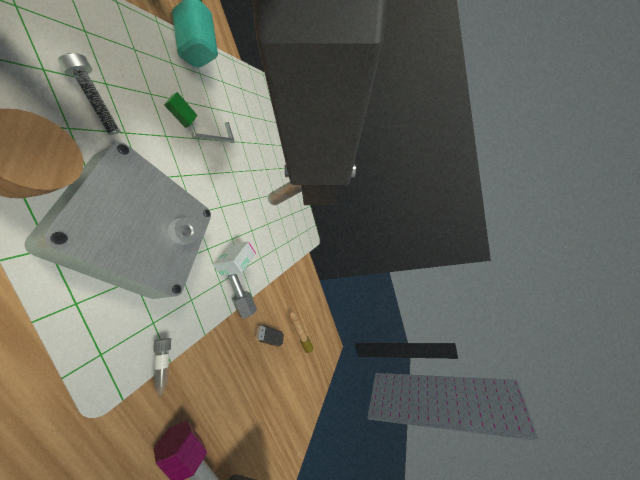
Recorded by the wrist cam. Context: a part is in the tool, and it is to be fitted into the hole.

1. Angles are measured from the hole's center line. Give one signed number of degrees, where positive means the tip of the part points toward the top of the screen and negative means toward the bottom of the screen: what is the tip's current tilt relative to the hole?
-12

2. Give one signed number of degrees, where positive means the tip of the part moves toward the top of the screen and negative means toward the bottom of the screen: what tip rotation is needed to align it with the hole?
12

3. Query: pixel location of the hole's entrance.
(187, 230)

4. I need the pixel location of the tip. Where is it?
(269, 201)

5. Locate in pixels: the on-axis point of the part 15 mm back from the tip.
(288, 190)

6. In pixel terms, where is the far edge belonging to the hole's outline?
(191, 228)

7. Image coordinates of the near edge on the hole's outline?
(182, 231)

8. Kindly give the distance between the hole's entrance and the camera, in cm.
21.8 cm

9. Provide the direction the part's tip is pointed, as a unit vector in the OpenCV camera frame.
[-0.83, 0.36, 0.43]

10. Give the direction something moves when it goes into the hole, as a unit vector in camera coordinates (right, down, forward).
[-0.89, 0.17, 0.42]

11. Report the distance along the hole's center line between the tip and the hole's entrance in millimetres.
76.0 mm

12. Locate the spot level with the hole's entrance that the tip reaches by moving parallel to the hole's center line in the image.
(186, 224)
